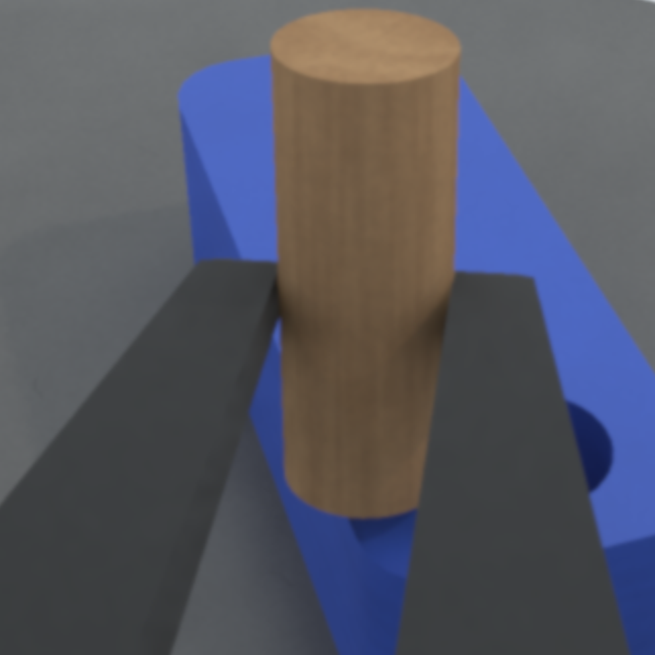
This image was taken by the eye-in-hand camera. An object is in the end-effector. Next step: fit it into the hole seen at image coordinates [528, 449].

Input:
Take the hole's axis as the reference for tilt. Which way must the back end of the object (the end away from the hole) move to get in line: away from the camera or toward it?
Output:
Toward it
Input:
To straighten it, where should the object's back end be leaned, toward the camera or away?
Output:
It should be leaned toward the camera.
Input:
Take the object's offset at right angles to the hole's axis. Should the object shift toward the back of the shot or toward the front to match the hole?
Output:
Toward the back
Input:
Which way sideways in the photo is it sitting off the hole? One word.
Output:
left
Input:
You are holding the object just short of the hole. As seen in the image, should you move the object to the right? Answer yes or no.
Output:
Yes
